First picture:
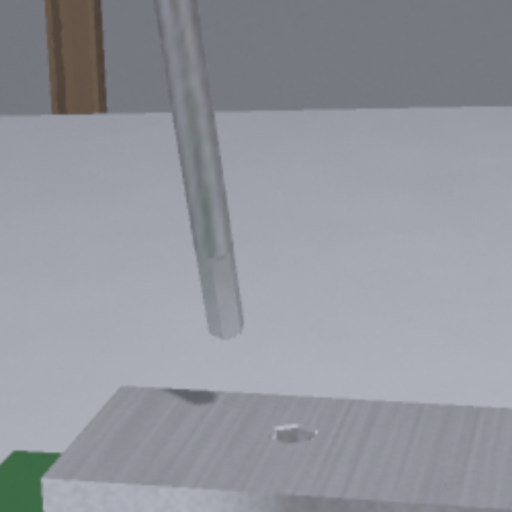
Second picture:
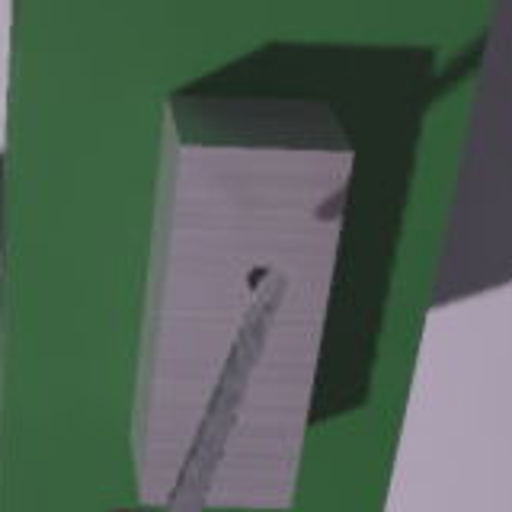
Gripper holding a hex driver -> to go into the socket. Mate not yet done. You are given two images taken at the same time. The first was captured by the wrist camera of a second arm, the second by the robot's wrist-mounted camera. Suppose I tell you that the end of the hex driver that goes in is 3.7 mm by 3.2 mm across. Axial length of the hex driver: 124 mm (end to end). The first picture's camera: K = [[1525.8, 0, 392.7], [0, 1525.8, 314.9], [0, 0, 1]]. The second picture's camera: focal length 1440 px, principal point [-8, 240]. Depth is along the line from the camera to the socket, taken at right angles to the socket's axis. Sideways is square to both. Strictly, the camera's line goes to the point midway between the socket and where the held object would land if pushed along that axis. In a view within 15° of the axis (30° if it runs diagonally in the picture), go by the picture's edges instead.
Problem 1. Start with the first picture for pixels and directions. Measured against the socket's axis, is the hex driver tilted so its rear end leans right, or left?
left
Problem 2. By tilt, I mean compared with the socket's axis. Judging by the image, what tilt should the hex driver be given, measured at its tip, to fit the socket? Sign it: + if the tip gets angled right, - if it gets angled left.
-5°
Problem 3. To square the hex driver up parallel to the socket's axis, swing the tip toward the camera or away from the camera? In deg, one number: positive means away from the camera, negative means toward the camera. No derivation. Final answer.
-20
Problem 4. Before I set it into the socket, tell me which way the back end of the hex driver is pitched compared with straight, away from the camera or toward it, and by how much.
Toward the camera by 20°
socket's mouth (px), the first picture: [293, 433]
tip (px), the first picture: [226, 329]
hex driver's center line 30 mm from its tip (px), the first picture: [184, 56]
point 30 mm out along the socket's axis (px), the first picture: [288, 137]
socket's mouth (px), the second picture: [261, 279]
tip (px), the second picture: [274, 279]
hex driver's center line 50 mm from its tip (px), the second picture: [192, 484]
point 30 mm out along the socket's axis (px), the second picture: [300, 396]
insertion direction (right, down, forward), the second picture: [0.00, -0.47, 0.88]
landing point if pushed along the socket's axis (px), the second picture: [261, 242]
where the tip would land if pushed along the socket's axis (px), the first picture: [230, 433]
